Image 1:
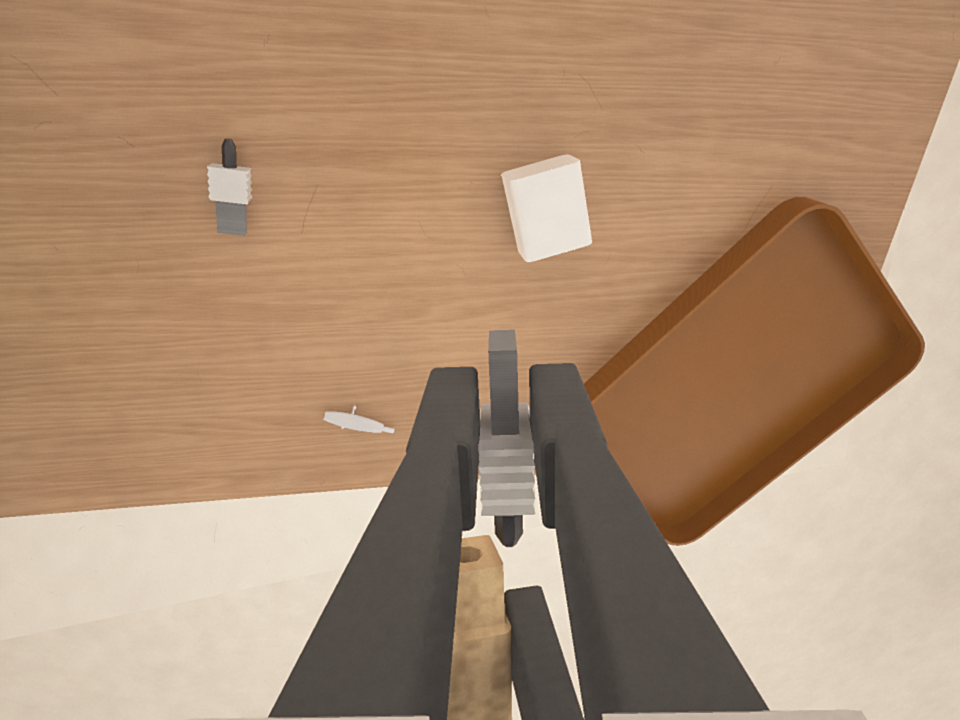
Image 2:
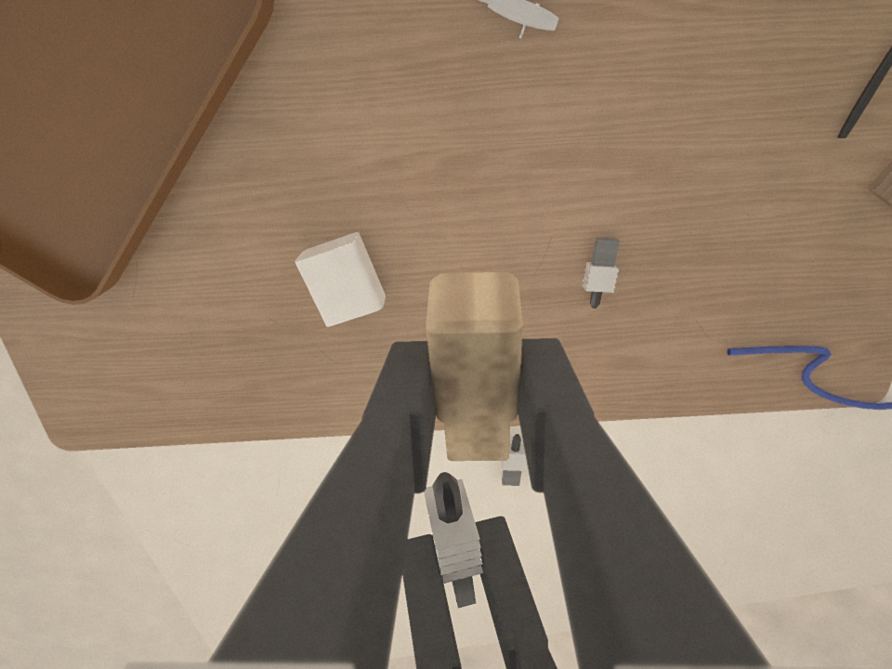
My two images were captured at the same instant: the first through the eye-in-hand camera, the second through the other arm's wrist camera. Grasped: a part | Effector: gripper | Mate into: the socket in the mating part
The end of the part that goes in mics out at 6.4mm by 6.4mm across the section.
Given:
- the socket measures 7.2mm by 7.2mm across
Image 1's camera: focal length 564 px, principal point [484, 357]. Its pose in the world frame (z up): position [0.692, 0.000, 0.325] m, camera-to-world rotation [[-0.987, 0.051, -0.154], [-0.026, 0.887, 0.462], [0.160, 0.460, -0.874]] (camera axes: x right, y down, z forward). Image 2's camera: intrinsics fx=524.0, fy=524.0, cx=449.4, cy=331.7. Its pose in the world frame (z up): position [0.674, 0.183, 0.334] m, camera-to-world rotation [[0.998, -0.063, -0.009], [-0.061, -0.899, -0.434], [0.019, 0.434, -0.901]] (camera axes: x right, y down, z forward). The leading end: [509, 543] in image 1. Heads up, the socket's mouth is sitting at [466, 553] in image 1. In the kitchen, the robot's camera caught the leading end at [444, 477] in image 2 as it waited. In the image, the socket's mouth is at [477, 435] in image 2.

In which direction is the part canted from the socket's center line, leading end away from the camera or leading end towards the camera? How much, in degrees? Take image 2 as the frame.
Away, 7 degrees

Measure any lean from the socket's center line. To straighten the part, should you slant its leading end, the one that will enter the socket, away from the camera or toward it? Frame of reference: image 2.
toward

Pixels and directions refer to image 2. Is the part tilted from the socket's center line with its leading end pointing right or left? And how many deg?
Left, 2 degrees

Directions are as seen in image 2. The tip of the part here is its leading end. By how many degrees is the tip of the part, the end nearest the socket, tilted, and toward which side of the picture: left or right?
2° to the left

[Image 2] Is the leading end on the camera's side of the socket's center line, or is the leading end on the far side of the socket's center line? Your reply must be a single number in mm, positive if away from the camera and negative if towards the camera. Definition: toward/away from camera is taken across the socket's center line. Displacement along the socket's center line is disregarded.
-7.5

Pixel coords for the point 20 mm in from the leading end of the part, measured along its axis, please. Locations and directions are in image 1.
[506, 464]

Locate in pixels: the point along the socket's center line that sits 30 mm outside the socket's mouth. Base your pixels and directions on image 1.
[463, 433]

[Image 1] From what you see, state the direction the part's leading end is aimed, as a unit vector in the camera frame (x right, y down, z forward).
[0.04, 0.95, 0.32]

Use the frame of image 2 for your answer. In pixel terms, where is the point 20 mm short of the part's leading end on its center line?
[452, 526]

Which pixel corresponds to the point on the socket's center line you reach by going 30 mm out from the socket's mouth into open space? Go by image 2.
[479, 498]

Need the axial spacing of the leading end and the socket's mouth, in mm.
5.9 mm

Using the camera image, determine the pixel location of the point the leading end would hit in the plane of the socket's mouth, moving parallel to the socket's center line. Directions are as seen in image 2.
[442, 463]

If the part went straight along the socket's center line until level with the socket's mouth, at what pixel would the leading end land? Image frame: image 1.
[509, 566]

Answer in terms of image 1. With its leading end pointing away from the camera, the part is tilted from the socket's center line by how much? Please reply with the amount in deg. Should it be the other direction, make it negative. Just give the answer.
8

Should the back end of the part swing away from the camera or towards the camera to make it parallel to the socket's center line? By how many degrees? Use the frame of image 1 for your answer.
Away, 8 degrees

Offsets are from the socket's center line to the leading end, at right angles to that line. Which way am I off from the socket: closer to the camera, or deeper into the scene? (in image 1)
Closer to the camera.

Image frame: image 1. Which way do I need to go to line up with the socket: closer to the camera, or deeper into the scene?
Deeper into the scene.
